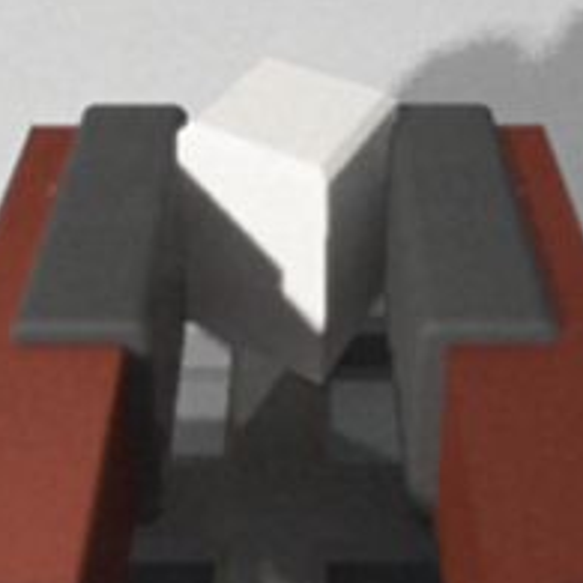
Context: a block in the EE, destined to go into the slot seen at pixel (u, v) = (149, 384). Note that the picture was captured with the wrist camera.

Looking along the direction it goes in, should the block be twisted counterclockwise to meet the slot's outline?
Yes.
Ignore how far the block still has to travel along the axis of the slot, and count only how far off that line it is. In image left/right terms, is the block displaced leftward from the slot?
No
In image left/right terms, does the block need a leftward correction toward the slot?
Yes
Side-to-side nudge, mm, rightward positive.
-14.1 mm
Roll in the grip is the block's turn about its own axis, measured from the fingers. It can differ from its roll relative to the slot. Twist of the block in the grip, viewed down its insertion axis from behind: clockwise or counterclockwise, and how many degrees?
Clockwise 30°
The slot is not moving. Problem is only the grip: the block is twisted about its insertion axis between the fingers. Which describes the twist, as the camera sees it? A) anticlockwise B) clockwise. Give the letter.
B
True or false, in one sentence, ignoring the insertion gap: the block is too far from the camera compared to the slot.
False, it is not too far from the camera.
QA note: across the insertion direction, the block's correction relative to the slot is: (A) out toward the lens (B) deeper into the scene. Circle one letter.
B
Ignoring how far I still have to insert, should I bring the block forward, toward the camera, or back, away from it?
I should bring it back.
